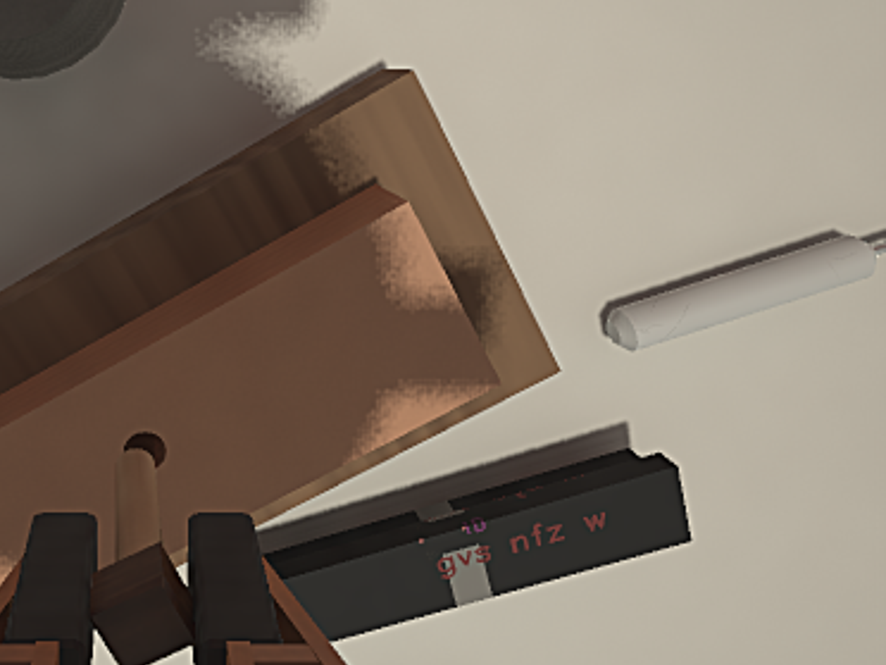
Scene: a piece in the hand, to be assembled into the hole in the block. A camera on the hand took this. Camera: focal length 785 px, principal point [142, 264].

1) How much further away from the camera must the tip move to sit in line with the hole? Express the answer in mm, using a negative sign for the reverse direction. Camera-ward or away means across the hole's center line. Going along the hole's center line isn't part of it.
10.5
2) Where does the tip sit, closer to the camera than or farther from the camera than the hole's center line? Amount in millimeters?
closer, 10.5 mm
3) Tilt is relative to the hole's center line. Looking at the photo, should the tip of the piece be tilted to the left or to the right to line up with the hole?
To the right.
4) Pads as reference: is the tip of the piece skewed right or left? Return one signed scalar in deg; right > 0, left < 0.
-2
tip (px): [135, 466]
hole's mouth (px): [144, 451]
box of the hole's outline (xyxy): [123, 432, 166, 470]
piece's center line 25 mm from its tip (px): [142, 596]
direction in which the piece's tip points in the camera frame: [-0.04, -0.25, 0.97]
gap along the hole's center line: 23.7 mm
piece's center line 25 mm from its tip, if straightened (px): [132, 596]
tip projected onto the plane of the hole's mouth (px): [136, 390]
